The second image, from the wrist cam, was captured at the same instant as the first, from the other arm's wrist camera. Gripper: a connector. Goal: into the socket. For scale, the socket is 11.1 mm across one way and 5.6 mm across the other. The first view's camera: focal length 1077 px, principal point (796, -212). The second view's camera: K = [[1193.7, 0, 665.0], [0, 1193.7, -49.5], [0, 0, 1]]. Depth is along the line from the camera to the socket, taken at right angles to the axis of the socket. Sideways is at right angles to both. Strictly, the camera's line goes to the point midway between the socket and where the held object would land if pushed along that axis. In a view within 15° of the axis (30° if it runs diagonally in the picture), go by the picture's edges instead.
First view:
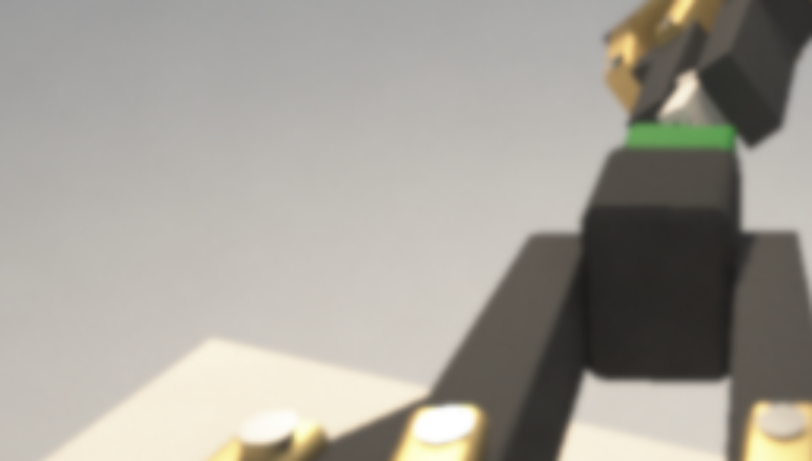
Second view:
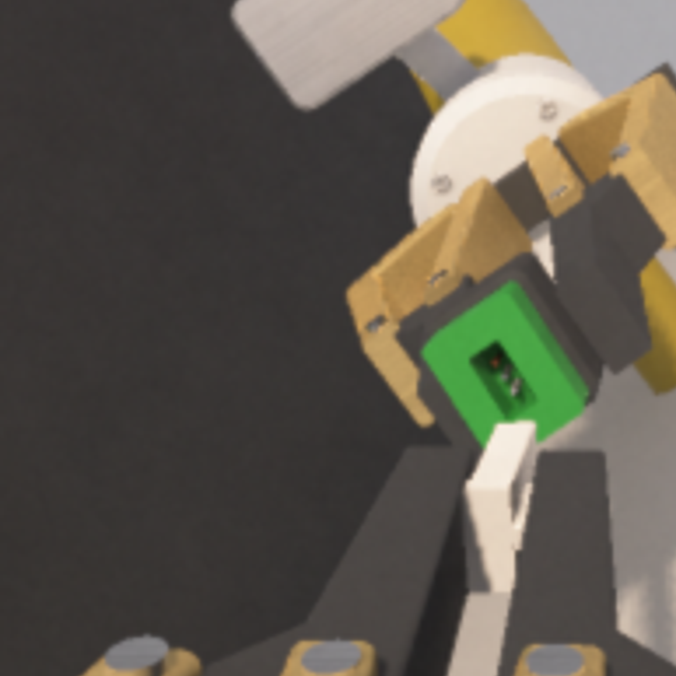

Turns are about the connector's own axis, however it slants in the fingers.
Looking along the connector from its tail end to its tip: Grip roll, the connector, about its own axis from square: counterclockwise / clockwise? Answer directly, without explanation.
counterclockwise
